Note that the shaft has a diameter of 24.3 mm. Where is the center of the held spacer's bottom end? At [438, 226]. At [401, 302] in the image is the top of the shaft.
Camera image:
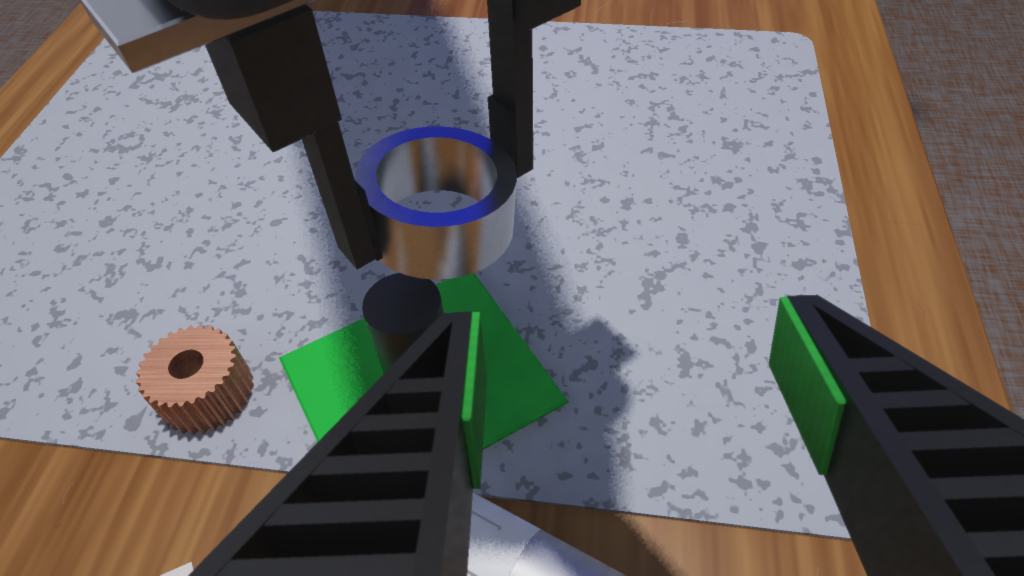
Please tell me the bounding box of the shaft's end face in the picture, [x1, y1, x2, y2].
[362, 272, 440, 334]
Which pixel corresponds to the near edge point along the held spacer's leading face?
[452, 279]
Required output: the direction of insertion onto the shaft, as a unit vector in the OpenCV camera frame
[0.03, 0.62, 0.79]
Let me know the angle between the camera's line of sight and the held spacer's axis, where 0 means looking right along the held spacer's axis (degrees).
48
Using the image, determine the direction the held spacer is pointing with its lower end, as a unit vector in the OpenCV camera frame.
[-0.06, 0.67, 0.74]
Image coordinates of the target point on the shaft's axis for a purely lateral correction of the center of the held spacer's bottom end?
[389, 257]
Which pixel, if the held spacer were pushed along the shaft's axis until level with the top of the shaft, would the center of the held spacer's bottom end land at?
[446, 272]
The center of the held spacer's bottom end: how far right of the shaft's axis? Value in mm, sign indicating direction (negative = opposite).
15.7
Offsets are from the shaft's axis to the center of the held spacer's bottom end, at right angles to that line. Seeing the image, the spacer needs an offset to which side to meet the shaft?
The left
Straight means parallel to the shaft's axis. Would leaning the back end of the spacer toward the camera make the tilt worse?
No
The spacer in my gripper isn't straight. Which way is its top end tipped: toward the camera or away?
Away from the camera.
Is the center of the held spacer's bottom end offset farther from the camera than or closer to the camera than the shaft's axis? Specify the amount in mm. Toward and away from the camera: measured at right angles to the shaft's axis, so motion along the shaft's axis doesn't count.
8.1 mm farther
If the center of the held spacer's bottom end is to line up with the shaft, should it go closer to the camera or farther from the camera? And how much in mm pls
8.1 mm closer
